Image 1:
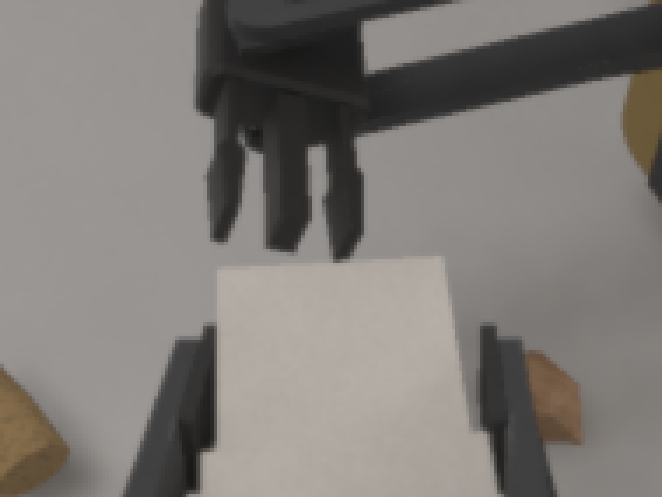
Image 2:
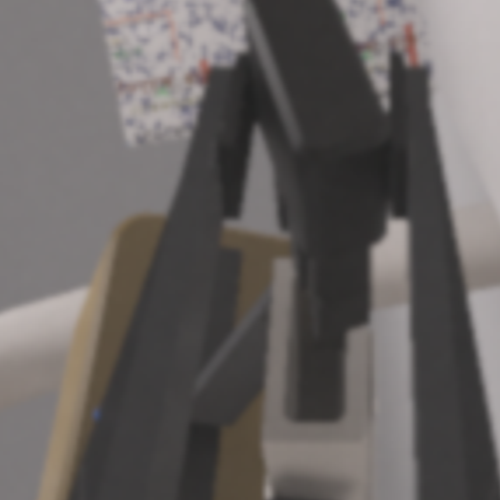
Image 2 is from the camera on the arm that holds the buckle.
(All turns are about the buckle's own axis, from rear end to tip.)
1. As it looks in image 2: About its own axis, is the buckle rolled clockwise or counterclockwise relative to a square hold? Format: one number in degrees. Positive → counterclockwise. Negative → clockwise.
20
